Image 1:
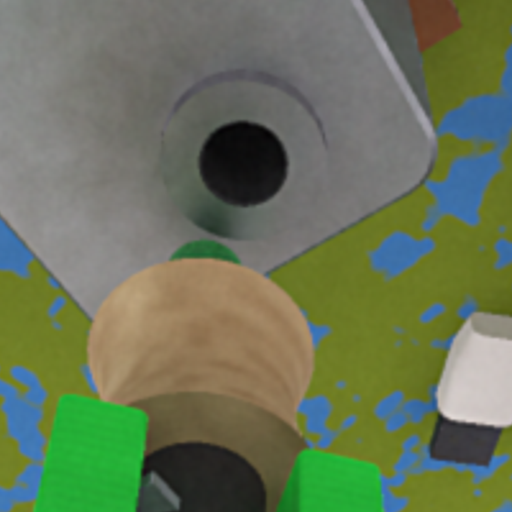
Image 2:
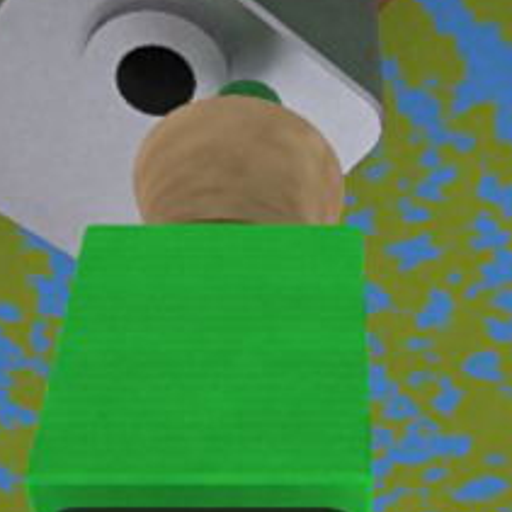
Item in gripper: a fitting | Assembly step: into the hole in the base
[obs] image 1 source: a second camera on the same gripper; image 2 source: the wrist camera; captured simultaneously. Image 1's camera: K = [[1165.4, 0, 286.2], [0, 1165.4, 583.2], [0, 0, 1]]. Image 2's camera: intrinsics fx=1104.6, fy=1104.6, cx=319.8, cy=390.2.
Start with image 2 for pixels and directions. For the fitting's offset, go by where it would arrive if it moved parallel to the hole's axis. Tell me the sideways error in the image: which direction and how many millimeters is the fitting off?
Right, 12.0 mm

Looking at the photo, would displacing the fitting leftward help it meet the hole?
Yes
